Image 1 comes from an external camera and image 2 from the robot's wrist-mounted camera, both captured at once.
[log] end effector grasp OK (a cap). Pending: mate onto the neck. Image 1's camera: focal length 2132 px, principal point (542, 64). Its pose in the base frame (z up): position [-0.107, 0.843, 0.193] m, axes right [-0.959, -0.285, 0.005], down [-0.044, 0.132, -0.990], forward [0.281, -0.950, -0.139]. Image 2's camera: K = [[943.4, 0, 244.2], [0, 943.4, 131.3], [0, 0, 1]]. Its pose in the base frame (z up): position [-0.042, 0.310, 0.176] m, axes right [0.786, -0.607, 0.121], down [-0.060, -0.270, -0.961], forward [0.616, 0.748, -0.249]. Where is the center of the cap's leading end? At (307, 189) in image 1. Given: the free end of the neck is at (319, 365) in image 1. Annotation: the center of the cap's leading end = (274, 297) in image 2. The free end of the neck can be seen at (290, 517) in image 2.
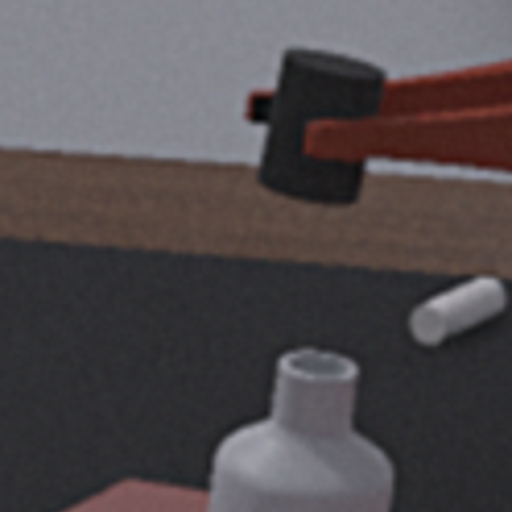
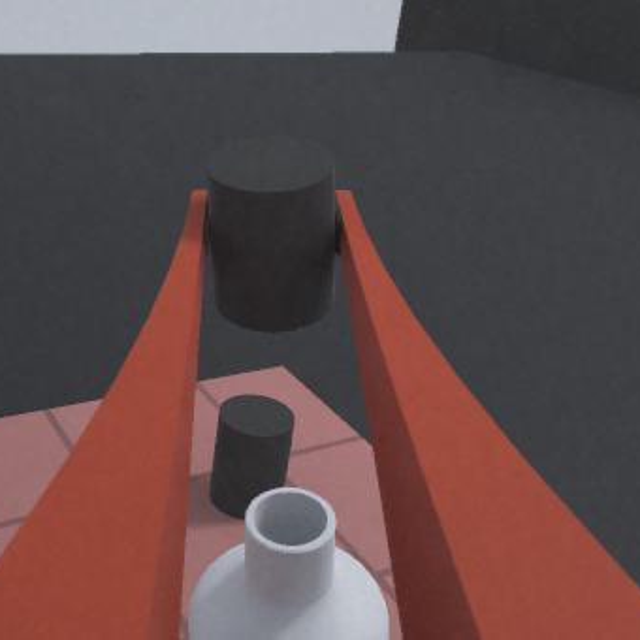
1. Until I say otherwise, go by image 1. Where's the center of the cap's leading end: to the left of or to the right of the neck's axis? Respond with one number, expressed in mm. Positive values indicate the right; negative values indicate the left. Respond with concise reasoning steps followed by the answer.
Leading end at (307, 189), neck at (319, 365)
Gap along the axis ≈ 41.2 mm
Pushed straight on, it lands at (282, 374)
Its miss has a component of 34.9 px to the left
Scale that way ≈ 4.59 px/mm
Offset = 34.9 / 4.59 = 7.6 mm
=> -7.6

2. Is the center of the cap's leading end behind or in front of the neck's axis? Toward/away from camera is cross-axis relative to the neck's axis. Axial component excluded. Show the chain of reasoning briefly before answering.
Image 1: leading end at (307, 189), neck at (319, 365)
Image 2: leading end at (274, 297), neck at (290, 517)
Let g be the gap along the axis, d the offset away from image 1's camera, and s the offset to the right in image 1
s ≈ -7.6 mm
In image 1 it looks 36.1 mm out along the axis: 0.95 g + 0.33 d = 36.1
In image 2 it looks -3.8 mm across the axis (right is positive): 0.88 d - 0.48 s = -3.8
Solving: g = 40.9 mm, d = -8.5 mm
=> in front
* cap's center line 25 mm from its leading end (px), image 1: (332, 76)
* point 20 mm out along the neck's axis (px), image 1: (331, 278)
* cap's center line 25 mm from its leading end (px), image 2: (271, 177)
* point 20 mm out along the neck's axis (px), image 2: (292, 429)
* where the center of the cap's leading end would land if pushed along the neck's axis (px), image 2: (271, 478)
